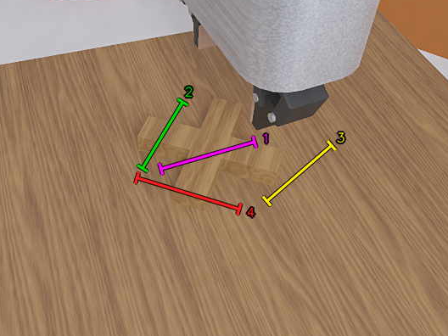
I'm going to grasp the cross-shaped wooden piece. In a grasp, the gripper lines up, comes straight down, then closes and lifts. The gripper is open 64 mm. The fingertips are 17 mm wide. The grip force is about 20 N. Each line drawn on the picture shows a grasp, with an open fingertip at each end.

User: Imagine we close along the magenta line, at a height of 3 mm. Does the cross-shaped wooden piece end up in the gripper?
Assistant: Yes.
